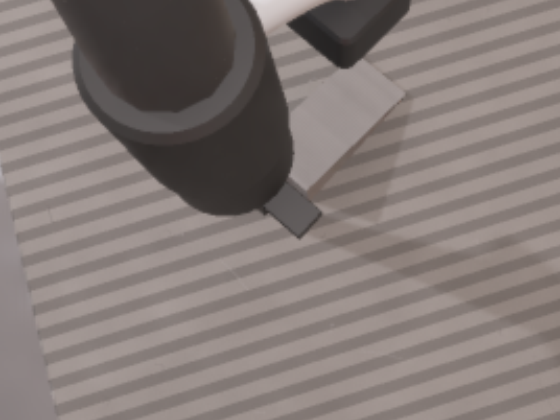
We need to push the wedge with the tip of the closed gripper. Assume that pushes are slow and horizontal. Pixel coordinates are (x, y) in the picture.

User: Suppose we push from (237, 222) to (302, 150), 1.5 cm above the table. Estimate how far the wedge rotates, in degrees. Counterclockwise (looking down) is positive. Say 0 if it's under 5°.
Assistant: 0
